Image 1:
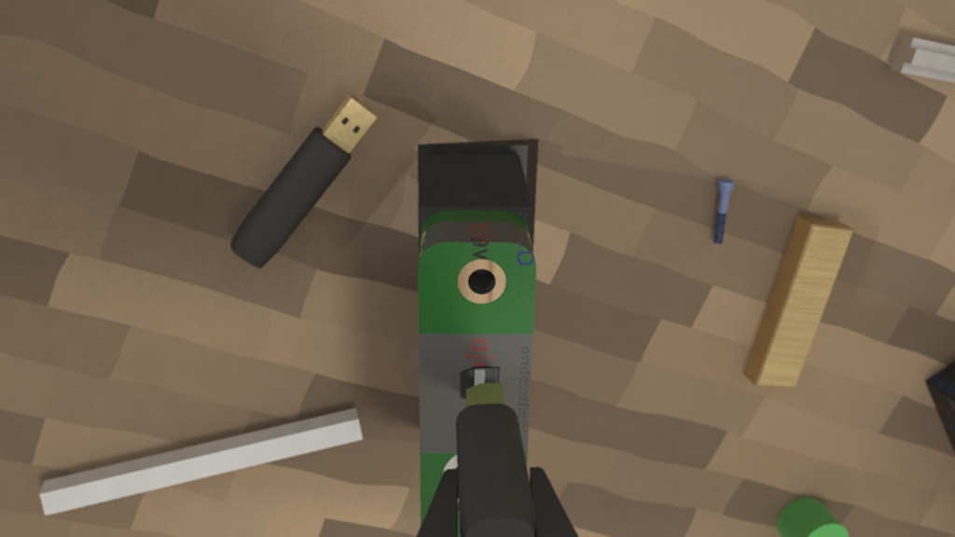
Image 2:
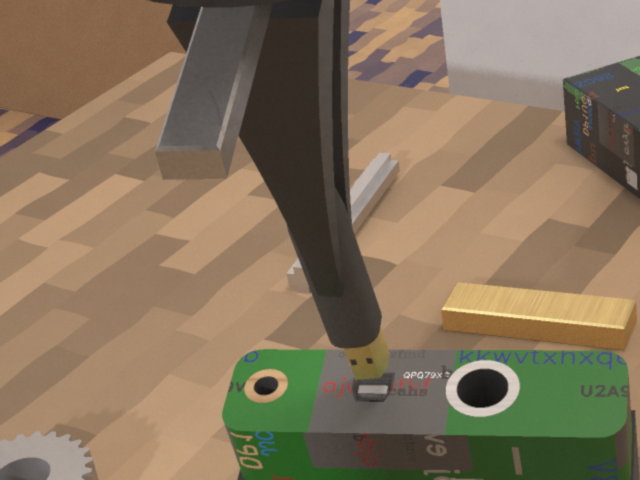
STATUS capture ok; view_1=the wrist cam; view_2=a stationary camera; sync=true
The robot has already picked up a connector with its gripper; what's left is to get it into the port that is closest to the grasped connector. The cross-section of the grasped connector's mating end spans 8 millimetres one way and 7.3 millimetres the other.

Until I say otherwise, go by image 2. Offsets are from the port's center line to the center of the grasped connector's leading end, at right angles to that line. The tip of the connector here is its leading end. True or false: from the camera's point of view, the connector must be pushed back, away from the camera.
False
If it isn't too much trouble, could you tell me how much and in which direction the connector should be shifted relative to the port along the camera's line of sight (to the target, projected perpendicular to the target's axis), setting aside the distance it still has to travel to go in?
0.6 mm toward the camera
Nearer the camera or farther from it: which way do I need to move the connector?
Nearer the camera.
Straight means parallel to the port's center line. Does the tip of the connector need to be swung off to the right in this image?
No.
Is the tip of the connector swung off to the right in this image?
Yes.
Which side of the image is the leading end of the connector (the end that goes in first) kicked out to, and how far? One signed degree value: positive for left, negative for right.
-5°
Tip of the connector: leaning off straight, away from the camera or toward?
Toward
